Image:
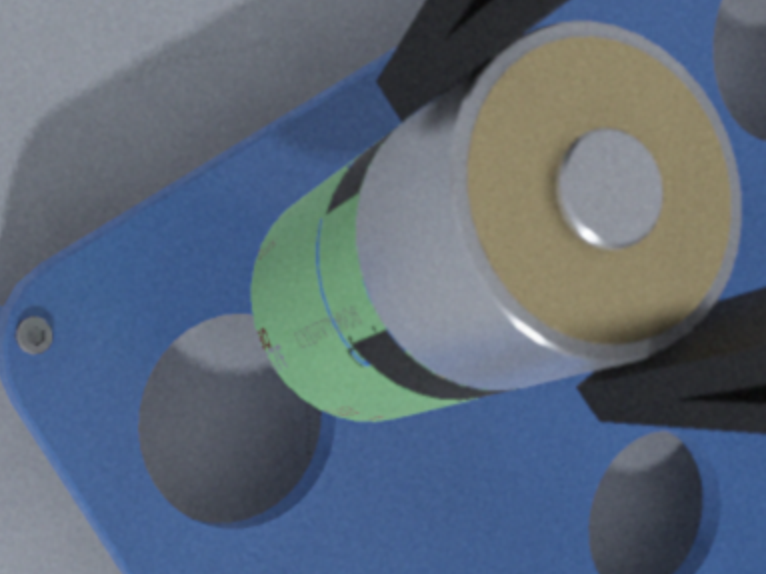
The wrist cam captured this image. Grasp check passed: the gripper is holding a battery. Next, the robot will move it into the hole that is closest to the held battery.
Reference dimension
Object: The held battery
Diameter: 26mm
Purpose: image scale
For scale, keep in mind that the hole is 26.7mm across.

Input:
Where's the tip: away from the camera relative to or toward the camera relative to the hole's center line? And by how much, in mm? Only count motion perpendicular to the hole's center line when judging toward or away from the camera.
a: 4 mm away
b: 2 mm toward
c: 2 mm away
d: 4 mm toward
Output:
c
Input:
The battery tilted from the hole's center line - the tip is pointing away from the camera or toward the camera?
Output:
Away
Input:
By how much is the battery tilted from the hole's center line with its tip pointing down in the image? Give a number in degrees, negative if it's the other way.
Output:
11
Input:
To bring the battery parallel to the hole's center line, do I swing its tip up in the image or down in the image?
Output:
Up
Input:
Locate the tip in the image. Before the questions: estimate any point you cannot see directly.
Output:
[363, 303]
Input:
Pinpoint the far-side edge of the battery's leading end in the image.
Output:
[469, 323]
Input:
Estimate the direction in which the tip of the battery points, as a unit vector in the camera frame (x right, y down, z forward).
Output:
[-0.40, 0.00, 0.92]
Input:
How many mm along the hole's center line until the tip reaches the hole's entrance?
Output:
21 mm
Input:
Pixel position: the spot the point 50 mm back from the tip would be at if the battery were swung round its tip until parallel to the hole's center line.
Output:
[676, 336]
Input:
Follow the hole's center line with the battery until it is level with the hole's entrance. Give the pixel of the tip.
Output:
[278, 294]
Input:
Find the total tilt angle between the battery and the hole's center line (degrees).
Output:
15°
